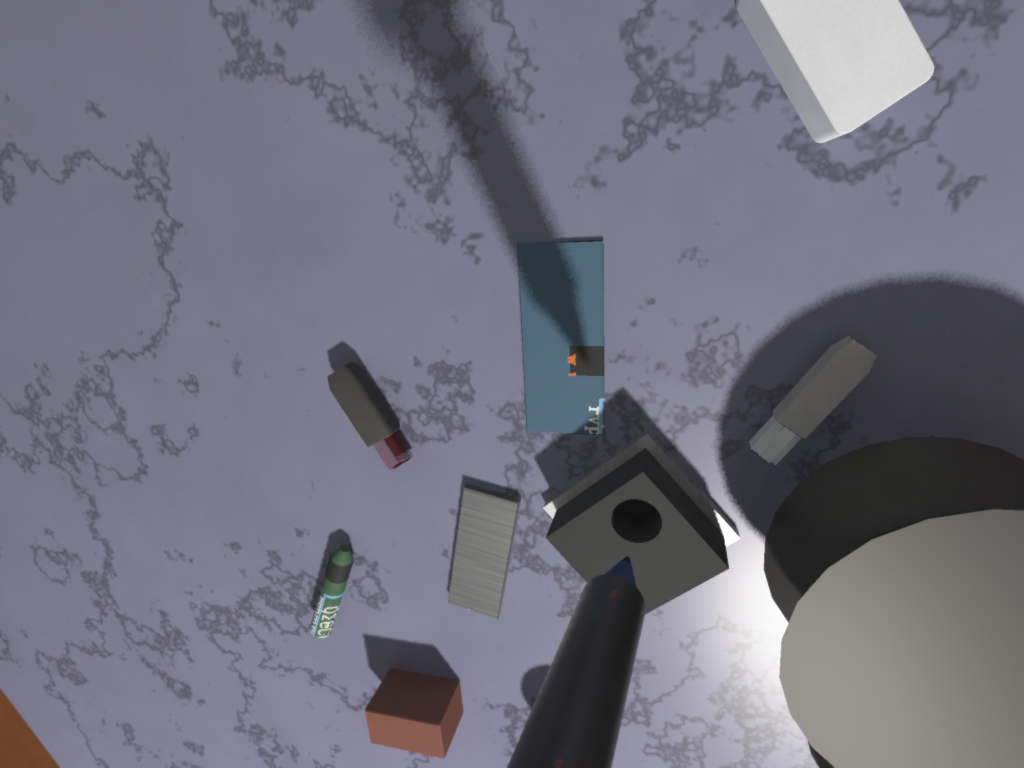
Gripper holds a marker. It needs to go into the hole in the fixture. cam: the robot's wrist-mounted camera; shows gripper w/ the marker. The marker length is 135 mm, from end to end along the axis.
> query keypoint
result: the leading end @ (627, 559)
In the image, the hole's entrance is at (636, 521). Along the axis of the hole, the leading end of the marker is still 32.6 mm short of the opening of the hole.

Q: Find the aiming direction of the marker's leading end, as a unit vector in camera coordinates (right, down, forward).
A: [0.34, -0.19, 0.92]

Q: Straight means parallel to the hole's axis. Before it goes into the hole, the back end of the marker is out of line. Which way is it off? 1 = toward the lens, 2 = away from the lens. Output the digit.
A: 1

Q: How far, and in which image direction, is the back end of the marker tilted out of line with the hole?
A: 5° to the left

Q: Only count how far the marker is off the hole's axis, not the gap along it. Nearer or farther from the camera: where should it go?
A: farther

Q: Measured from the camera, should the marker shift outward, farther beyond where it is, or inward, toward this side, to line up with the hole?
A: Outward

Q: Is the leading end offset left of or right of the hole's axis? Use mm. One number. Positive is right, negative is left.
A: -1.5

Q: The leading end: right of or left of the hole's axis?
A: left

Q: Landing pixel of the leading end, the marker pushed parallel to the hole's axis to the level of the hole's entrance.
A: (633, 510)

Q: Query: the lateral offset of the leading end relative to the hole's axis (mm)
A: 5.0 mm
